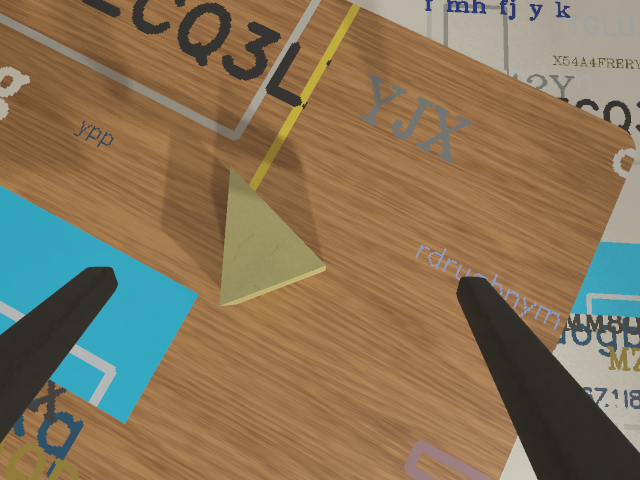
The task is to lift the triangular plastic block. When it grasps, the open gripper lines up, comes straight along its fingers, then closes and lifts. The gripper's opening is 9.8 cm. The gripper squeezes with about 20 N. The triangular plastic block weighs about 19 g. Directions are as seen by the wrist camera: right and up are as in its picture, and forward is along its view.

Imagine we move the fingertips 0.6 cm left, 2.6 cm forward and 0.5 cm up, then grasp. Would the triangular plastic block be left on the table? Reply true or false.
false

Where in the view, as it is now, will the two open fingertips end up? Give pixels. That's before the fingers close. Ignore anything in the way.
(138, 256) and (412, 263)

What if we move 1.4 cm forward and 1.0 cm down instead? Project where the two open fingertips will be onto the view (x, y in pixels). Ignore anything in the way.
(139, 303) and (441, 311)

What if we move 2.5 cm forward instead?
(154, 269) and (431, 277)

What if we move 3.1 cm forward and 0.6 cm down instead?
(162, 284) and (426, 291)

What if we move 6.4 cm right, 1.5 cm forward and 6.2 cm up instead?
(337, 81) and (639, 88)

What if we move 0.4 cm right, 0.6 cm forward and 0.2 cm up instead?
(140, 268) and (463, 277)

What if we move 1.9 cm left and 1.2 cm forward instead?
(78, 272) and (385, 281)

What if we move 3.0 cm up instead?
(115, 172) and (458, 181)
